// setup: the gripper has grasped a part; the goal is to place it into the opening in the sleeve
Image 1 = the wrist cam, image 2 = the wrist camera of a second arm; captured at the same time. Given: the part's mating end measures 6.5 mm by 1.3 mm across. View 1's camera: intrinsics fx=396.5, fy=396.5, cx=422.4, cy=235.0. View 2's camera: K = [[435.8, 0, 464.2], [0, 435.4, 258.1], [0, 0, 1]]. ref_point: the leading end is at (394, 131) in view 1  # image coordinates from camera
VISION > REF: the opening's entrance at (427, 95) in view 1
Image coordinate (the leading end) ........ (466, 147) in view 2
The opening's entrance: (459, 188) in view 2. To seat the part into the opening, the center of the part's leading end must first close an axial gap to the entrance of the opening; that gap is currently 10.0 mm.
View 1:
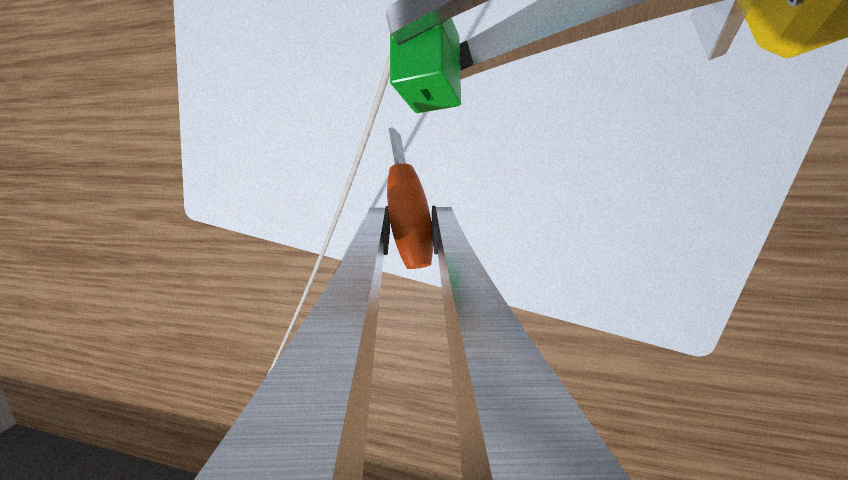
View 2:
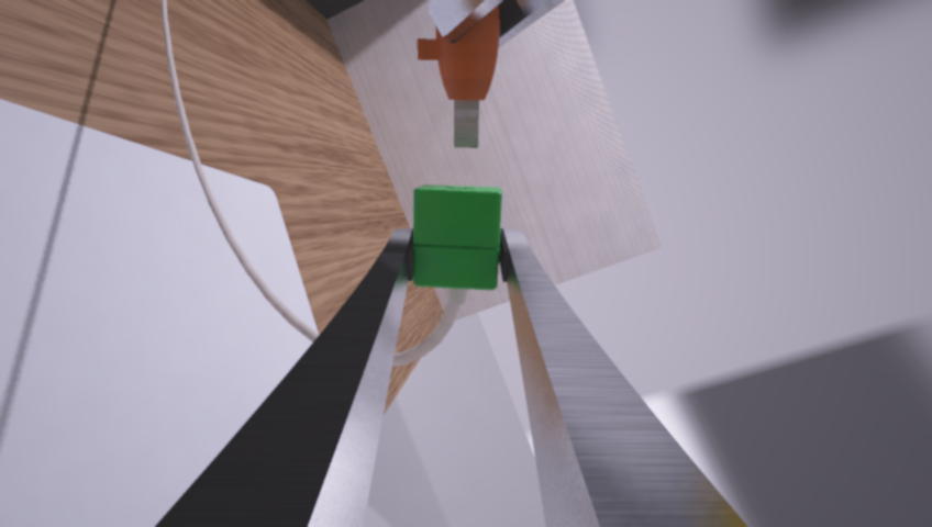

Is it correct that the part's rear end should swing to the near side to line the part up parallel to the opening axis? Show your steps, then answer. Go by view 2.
Leading end at (466, 147)
20 mm back along its center line: (467, 65)
If it were straight, that would be at (468, 66)
The difference has a component of 2.6 px to the near side
At about 0.76 px/mm, that's 2.6 / 0.76 = 3.4 mm
Its rear end leans asin(3.4 / 20) = 10° that way, so its leading end points to the far side
So: No

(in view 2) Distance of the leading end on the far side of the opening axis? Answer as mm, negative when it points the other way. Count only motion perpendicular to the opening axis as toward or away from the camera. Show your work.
View 2: leading end at (466, 147), opening at (459, 188)
View 1: leading end at (394, 131), opening at (427, 95)
Let g be the gap along the axis, d the offset away from view 2's camera, and s the offset to the right in view 2
s ≈ 1.3 mm
In view 2 it looks 10.8 mm out along the axis: 1.0 g + 0.08 d = 10.8
In view 1 it looks -10.0 mm across the axis (right is positive): -0.92 d - 0.39 s = -10.0
Solving: g = 10.0 mm, d = 10.3 mm
So: 10.3

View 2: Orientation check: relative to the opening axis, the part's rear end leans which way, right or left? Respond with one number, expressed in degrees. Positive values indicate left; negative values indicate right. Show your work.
Leading end at (466, 147)
20 mm back along its center line: (467, 65)
If it were straight, that would be at (468, 66)
The difference has a component of 1.9 px left
At about 3.97 px/mm, that's 1.9 / 3.97 = 0.5 mm
Its rear end leans asin(0.5 / 20) = 1° that way, so its leading end points right
So: 1

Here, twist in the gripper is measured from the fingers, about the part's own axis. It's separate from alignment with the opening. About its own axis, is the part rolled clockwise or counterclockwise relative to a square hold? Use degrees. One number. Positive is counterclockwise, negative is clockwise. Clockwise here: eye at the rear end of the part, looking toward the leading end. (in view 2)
21
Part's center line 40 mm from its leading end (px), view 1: (418, 262)
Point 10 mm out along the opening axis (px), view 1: (428, 127)
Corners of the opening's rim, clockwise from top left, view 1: (419, 90), (426, 88), (434, 100), (428, 101)
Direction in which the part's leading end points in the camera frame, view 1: [-0.18, -0.97, 0.19]
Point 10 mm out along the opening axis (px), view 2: (461, 146)
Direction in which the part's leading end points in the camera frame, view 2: [-0.01, 0.92, 0.40]
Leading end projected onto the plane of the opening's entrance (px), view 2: (465, 185)
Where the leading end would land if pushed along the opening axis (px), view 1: (394, 100)
